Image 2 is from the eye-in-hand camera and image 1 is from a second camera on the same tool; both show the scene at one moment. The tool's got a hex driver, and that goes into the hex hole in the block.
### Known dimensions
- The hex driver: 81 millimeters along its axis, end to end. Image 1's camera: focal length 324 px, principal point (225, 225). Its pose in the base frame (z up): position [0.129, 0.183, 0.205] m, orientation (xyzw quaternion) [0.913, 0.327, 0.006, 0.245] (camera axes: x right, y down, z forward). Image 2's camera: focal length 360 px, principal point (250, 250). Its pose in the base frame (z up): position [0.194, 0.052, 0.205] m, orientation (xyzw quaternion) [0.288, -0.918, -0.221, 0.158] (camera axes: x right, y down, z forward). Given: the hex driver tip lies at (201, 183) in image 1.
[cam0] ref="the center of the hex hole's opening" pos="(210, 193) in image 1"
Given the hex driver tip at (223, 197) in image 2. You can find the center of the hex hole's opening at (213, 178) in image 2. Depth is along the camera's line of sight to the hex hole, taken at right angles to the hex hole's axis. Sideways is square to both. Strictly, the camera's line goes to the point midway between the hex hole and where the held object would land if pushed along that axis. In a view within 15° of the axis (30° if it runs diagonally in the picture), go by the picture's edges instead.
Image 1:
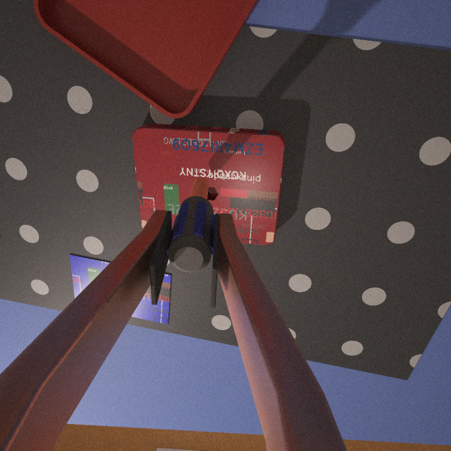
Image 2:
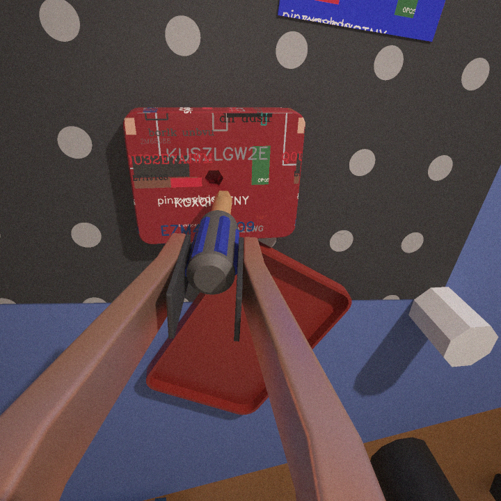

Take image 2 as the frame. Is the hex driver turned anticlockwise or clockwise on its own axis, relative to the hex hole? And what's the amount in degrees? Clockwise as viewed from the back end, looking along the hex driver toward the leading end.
2° clockwise
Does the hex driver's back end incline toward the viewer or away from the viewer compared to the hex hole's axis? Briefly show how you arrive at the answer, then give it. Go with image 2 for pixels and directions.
Leading end at (223, 197)
50 mm back along its center line: (216, 239)
If it were straight, that would be at (234, 240)
The difference has a component of 5.6 px toward the viewer
At about 2.04 px/mm, that's 5.6 / 2.04 = 2.7 mm
Its back end leans asin(2.7 / 50) = 3° that way, so its leading end points away from the viewer
So: toward
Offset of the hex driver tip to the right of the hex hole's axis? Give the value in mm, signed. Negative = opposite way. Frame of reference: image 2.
+2.5
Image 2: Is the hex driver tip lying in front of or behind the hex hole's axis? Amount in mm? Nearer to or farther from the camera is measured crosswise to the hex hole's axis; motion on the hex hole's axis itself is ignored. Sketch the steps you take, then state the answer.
Image 2: leading end at (223, 197), hex hole at (213, 178)
Image 1: leading end at (201, 183), hex hole at (210, 193)
Let g be the gap along the axis, d the offset away from image 2's camera, and s the offset to the right in image 2
s ≈ 2.5 mm
In image 2 it looks 11.3 mm out along the axis: 0.33 g + 0.94 d - 0.02 s = 11.3
In image 1 it looks -2.8 mm out along the axis: 0.41 g - 0.72 d + 0.55 s = -2.8
Solving: g = 6.8 mm, d = 9.7 mm
So: 9.7 mm behind
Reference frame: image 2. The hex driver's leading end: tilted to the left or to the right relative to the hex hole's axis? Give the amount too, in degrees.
8° right
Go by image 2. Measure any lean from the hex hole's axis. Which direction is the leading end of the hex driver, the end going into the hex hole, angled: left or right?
right
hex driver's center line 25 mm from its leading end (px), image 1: (198, 200)
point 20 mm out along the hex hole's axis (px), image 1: (203, 206)
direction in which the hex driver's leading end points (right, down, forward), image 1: [-0.01, -0.48, 0.88]
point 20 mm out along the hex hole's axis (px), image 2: (216, 191)
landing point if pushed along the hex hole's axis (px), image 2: (222, 193)
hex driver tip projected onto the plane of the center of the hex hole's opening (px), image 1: (203, 180)
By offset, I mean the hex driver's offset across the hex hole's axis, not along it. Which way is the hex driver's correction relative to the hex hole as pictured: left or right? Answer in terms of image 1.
Right
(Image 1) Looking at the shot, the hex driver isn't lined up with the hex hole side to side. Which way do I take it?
Right
